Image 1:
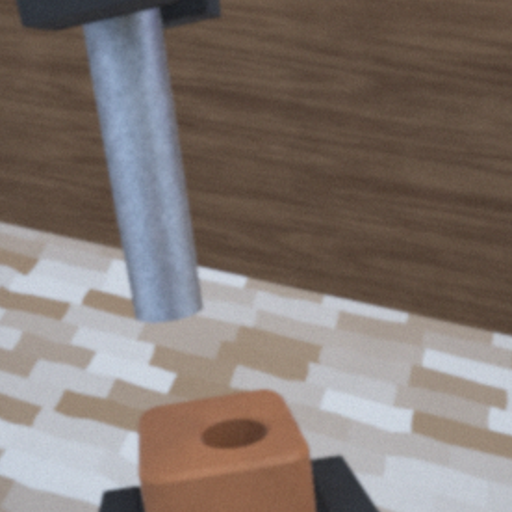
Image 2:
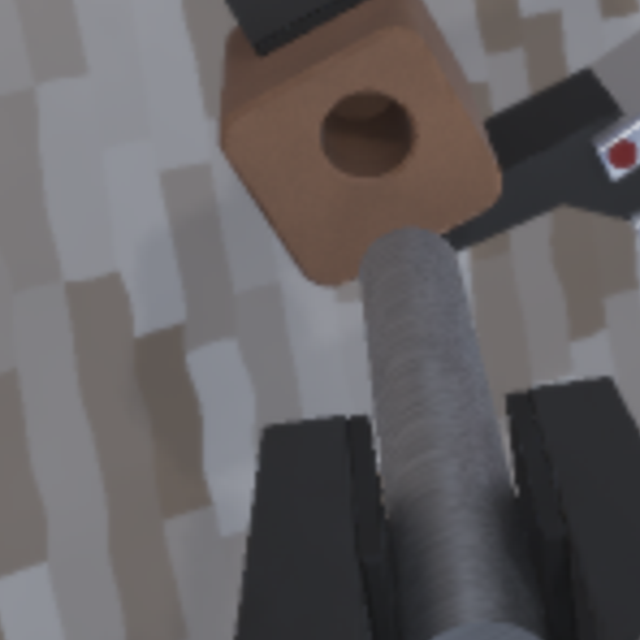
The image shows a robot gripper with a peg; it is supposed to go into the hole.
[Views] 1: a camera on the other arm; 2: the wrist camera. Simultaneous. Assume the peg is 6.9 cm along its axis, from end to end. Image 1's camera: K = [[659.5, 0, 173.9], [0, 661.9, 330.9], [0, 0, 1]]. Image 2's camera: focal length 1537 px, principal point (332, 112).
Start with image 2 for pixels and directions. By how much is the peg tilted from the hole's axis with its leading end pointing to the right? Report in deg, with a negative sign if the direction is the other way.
0
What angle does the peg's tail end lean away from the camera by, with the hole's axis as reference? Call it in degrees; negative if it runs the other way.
0
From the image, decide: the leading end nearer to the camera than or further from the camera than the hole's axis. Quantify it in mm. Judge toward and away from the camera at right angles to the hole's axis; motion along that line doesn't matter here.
8.0 mm further
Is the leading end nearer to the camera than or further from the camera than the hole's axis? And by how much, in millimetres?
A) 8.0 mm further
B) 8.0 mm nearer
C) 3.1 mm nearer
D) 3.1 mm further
A
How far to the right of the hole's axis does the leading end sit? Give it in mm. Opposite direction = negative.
+2.3
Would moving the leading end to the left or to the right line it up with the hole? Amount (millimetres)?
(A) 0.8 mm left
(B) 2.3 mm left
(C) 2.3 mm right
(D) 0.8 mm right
B
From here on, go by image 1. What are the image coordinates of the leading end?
(169, 311)
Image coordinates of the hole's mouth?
(233, 430)
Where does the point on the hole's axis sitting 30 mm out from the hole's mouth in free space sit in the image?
(211, 275)
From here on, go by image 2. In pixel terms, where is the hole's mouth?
(367, 137)
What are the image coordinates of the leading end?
(409, 272)
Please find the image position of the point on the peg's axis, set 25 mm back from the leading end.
(429, 383)
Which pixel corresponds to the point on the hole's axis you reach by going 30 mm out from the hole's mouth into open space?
(383, 237)
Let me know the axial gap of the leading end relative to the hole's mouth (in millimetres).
24.7
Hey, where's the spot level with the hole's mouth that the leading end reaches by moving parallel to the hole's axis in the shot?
(393, 187)
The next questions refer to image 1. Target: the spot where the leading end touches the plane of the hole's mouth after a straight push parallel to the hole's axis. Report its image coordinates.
(189, 436)
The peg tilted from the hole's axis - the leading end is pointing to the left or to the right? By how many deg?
0 degrees
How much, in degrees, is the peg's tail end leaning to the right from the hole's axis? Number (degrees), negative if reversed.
0
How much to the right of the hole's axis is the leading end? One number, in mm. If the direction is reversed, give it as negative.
-8.3
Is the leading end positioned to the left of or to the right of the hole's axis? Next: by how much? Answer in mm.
8.3 mm left
